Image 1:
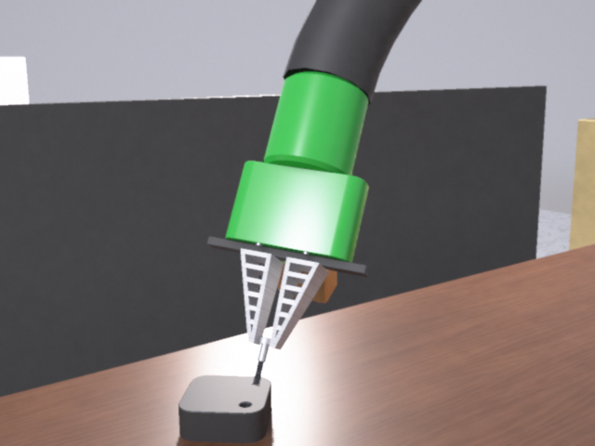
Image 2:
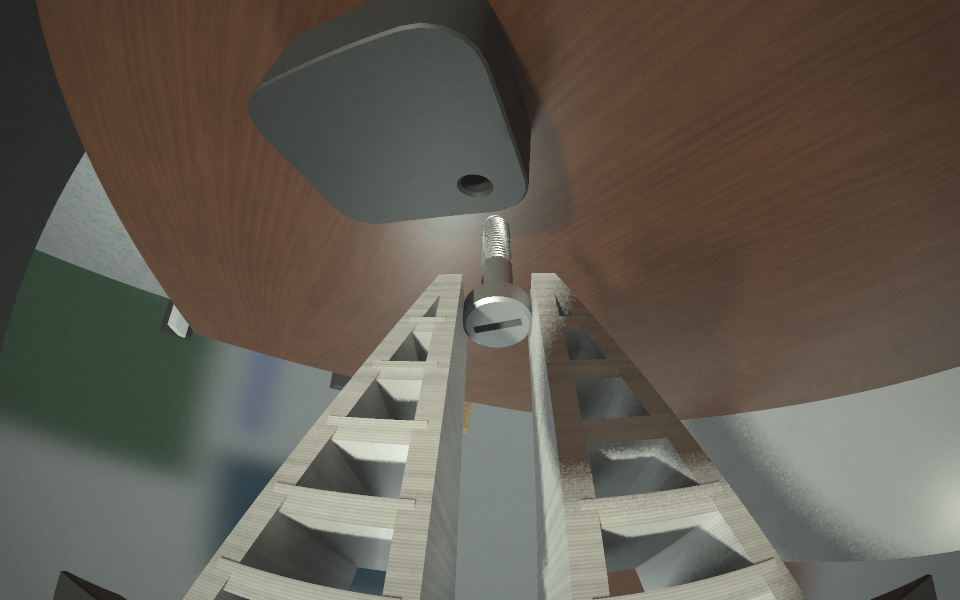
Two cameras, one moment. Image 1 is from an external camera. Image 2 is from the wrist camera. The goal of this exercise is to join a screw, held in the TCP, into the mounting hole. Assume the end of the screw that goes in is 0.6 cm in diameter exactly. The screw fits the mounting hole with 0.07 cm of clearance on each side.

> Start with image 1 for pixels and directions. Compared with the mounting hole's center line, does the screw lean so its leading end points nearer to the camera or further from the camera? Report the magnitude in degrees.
23° nearer
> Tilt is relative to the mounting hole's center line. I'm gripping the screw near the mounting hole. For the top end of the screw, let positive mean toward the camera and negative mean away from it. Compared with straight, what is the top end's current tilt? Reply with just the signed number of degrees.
-23
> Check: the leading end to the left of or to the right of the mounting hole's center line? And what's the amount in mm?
7.1 mm right
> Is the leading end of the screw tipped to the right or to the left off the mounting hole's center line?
Left
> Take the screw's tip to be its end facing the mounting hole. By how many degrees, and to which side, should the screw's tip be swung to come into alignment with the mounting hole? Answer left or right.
16 degrees, right
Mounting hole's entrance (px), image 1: (245,404)
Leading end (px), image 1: (255,385)
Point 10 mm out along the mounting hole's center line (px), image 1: (244,390)
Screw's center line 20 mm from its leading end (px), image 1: (262,355)
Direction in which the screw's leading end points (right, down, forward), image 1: [-0.23, 0.95, -0.20]
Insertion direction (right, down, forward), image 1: [0.01, 0.98, 0.21]
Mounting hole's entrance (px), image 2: (475,186)
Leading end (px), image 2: (496,225)
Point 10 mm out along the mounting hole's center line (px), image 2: (470,218)
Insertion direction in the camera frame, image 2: [0.11, -0.93, 0.36]
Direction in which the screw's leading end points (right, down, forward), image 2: [0.04, -0.66, 0.75]
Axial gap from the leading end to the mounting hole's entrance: 13.3 mm
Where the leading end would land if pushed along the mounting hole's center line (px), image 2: (500,180)
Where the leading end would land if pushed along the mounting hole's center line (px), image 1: (255,404)
